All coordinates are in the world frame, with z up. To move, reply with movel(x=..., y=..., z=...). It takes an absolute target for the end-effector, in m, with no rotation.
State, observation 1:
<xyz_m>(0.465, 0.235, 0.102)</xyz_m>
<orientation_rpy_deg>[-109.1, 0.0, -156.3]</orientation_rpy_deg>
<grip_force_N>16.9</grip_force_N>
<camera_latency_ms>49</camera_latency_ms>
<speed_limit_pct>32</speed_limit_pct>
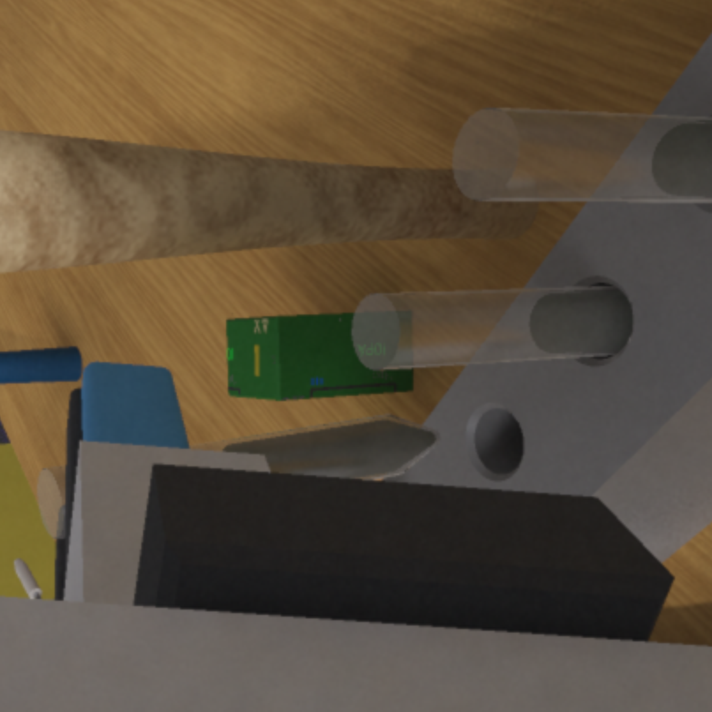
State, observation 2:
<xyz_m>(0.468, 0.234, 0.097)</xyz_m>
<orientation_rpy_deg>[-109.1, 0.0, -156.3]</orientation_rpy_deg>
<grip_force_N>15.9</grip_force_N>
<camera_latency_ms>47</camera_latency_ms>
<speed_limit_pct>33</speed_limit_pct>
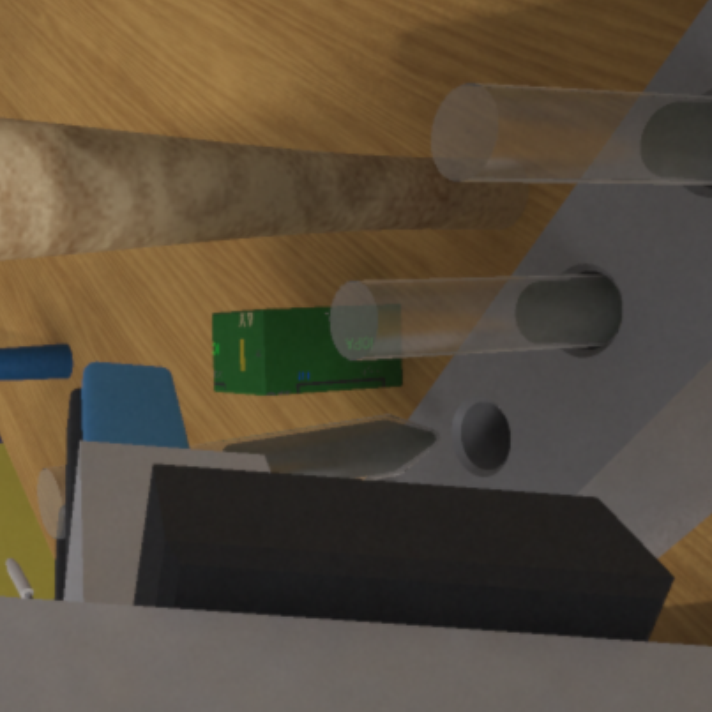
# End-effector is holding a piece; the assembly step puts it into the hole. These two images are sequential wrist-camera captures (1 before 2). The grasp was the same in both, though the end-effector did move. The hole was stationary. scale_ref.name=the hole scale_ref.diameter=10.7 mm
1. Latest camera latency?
47 ms
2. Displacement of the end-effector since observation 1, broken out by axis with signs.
(0.003, -0.001, -0.005)
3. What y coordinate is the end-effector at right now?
0.234
